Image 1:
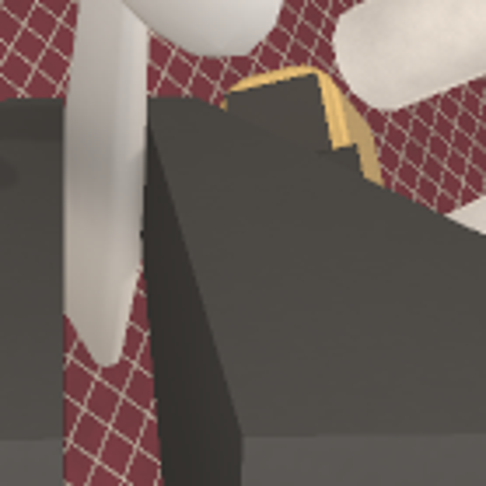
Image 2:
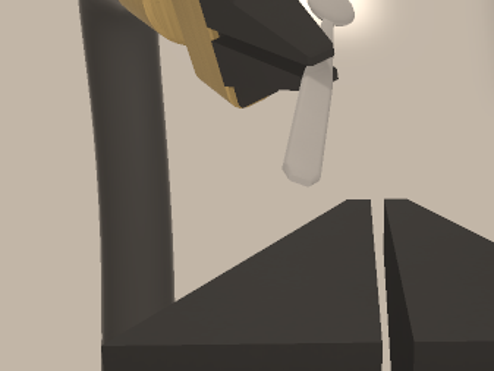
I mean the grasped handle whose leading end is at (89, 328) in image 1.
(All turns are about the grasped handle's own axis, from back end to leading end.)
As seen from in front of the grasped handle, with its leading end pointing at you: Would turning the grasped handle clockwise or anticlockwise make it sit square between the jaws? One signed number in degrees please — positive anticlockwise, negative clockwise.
31
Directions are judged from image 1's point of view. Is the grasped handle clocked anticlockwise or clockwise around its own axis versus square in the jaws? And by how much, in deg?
31° anticlockwise
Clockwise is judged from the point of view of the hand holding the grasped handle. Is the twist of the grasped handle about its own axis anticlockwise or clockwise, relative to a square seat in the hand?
anticlockwise
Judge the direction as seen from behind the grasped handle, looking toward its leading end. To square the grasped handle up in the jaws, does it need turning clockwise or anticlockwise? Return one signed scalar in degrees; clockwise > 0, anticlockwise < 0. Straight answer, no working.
31
